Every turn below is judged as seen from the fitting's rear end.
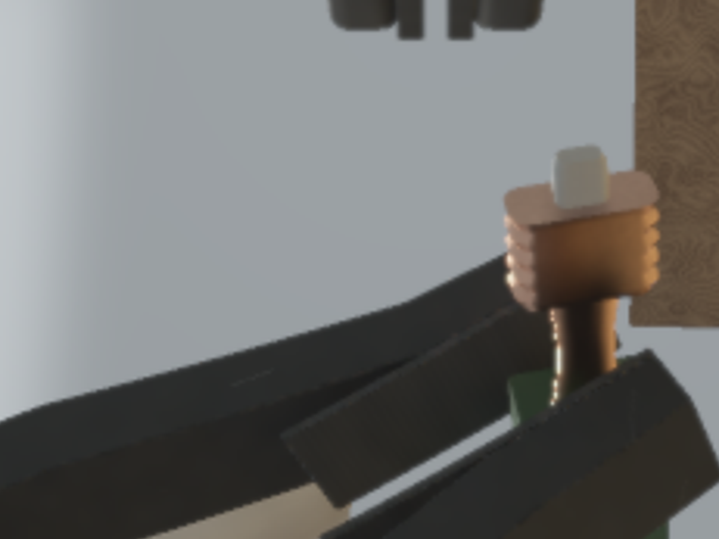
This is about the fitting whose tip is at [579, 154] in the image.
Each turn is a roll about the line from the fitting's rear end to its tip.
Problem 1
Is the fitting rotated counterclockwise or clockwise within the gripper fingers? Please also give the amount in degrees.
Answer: Counterclockwise, 11.8 degrees
